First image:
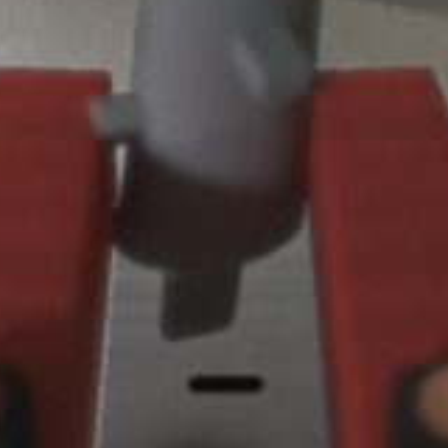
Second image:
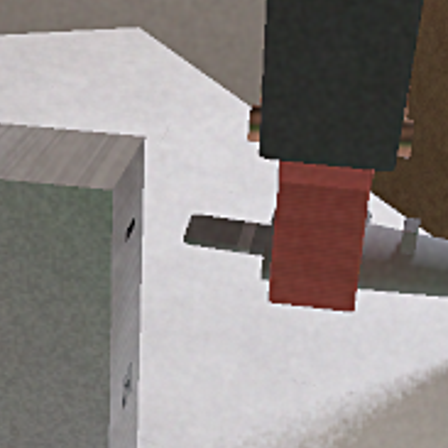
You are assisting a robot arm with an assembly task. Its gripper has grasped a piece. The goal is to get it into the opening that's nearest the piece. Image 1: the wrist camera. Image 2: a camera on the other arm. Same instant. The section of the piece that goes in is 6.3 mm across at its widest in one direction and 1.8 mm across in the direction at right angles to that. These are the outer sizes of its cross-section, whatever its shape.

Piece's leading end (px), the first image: x=196, y=329
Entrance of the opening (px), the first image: x=225, y=384
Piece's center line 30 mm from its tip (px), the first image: x=232, y=54
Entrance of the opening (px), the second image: x=130, y=229
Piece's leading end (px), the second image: x=187, y=228
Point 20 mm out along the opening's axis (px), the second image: x=258, y=242
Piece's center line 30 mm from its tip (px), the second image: x=380, y=258
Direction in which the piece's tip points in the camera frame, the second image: [-0.97, -0.15, 0.20]
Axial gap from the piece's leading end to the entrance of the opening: 9 mm
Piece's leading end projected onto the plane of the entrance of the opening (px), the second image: x=133, y=222
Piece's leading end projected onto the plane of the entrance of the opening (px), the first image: x=196, y=385

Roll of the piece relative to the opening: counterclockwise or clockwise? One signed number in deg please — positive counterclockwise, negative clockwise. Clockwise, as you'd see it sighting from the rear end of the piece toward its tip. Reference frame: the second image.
20

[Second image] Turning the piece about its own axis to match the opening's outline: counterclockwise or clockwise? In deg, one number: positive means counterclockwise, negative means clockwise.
-20

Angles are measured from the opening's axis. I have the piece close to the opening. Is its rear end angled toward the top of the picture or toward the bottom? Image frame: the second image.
Bottom

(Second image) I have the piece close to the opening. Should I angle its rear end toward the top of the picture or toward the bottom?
Top

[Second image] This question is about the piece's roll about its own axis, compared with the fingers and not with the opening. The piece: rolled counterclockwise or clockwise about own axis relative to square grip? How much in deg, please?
Counterclockwise, 20°

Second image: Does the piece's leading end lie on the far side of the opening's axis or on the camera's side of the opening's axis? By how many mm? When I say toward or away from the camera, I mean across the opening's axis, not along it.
Far side, 2 mm

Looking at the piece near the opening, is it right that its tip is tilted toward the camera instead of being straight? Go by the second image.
No

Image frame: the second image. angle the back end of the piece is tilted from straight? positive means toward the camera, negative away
+4°

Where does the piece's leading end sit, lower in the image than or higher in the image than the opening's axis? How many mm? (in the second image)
Higher, 1 mm

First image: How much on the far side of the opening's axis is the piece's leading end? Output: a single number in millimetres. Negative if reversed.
0
